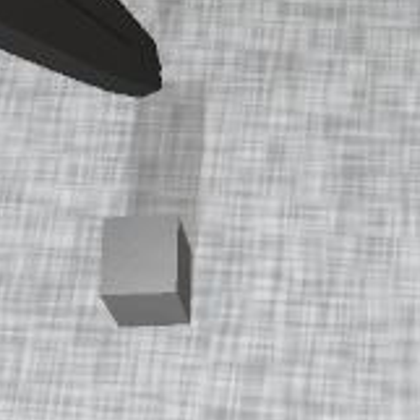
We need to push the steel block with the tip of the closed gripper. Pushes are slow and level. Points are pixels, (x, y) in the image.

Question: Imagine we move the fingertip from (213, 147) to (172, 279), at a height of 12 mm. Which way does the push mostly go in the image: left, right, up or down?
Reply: down

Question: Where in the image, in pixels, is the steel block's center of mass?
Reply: (147, 272)

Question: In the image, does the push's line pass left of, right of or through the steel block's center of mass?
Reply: Right of it

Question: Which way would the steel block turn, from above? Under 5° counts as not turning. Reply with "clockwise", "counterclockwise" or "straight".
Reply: clockwise
